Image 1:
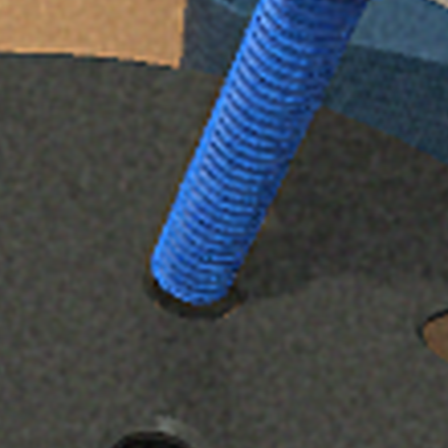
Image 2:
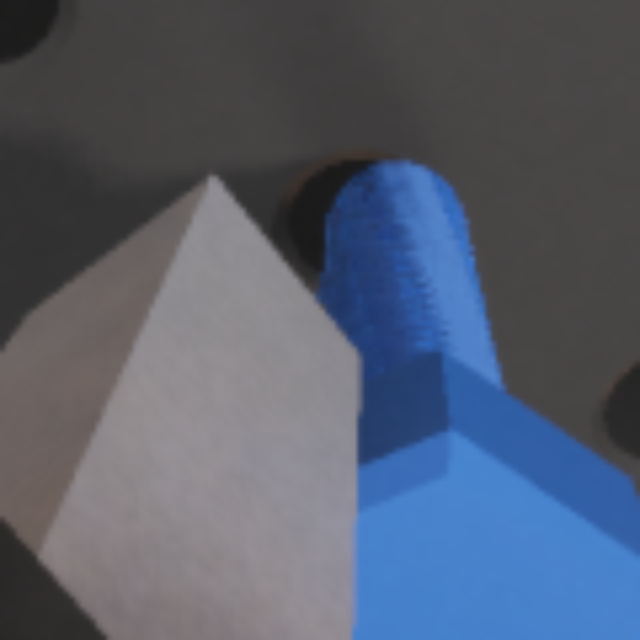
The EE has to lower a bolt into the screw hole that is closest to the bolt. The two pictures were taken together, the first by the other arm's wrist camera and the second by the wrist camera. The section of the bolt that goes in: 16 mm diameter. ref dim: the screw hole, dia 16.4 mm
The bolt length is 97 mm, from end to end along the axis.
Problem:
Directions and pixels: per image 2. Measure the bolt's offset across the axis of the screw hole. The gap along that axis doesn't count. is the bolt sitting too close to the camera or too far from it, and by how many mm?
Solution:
too close to the camera, 2 mm
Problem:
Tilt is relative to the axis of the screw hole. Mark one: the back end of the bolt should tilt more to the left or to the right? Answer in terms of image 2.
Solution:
right
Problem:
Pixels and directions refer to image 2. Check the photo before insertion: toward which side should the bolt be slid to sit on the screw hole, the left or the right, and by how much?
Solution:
The left, 4 mm
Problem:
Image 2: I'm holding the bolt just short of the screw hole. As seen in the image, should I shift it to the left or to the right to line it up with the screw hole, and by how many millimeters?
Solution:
To the left, 4 mm
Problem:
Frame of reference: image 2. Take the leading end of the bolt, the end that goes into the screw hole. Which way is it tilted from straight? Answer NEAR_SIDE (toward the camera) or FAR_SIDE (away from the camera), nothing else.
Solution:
FAR_SIDE
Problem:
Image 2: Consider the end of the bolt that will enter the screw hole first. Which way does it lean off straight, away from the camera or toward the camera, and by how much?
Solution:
Away from the camera, 13°
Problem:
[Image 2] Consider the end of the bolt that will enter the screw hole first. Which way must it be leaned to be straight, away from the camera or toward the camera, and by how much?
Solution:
Toward the camera, 13°
